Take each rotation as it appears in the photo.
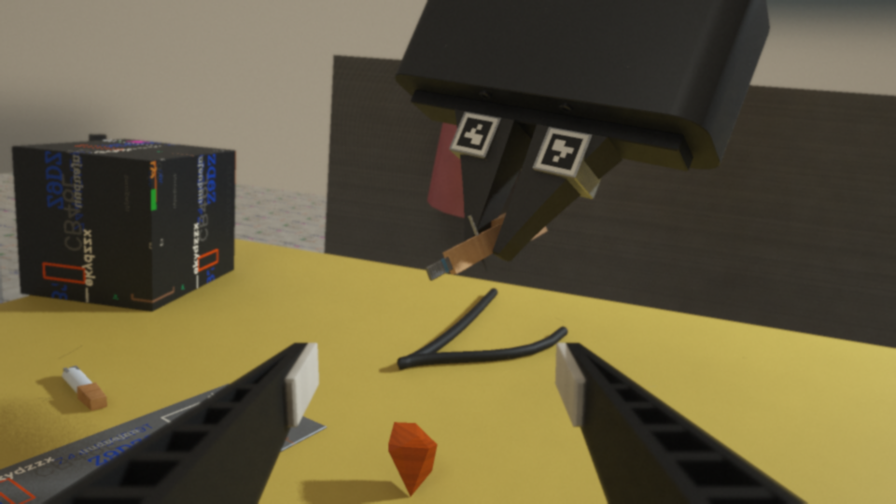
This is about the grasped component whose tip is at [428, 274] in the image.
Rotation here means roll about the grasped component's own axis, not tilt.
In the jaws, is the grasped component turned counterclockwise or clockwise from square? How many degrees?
Counterclockwise, 27.8 degrees
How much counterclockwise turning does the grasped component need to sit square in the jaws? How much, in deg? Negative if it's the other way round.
-27.8
